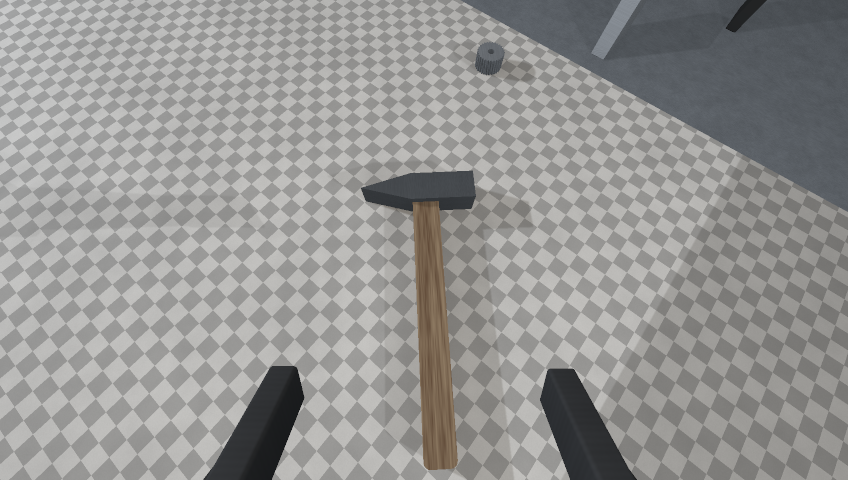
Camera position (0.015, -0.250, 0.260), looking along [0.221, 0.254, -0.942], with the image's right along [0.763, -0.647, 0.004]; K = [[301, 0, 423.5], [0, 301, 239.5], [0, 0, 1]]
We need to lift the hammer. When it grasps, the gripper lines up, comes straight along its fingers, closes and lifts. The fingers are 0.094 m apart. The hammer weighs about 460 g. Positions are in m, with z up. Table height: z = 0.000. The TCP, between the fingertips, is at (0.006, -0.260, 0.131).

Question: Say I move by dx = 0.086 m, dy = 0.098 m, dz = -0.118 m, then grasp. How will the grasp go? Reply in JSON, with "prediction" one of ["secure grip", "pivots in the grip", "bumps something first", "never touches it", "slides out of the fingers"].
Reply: {"prediction": "secure grip"}

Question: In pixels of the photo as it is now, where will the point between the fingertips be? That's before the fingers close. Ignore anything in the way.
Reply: (425, 209)

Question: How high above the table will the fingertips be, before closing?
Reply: 0.013 m
